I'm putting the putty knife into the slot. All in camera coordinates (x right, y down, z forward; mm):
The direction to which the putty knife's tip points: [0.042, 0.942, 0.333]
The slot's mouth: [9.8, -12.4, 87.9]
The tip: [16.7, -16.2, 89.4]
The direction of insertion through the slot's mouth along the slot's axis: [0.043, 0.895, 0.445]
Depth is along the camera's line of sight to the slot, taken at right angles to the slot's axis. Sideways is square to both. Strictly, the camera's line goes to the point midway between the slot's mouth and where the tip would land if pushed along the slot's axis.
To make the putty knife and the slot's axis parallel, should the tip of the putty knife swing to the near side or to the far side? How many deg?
7° to the far side
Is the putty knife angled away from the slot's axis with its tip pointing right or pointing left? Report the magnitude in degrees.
1° right
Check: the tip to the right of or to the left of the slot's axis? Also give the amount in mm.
7 mm right
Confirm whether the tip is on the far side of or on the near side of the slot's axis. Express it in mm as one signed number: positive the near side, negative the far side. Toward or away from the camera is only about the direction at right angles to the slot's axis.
-4
